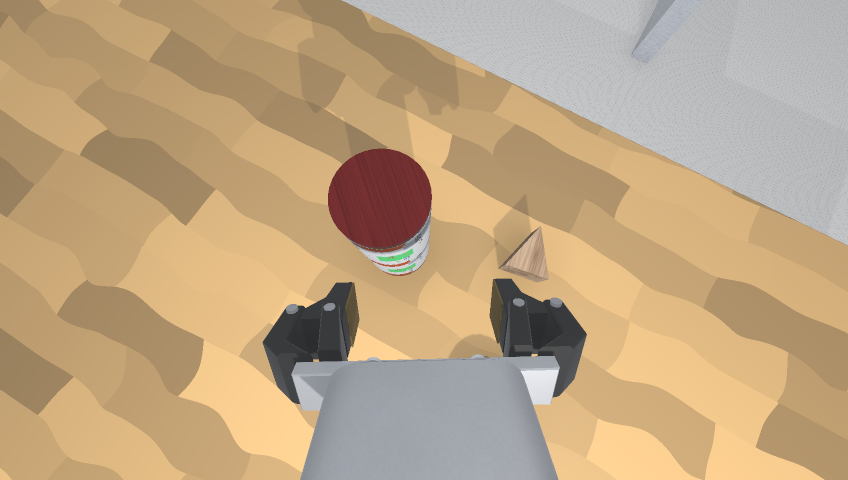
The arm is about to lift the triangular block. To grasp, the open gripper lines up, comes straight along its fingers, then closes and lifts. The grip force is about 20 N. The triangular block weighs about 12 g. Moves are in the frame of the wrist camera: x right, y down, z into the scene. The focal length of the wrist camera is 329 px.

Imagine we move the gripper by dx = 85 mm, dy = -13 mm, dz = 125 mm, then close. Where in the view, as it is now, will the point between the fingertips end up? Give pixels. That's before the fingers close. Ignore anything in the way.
(522, 258)

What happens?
It's held firmly, and lifts cleanly.
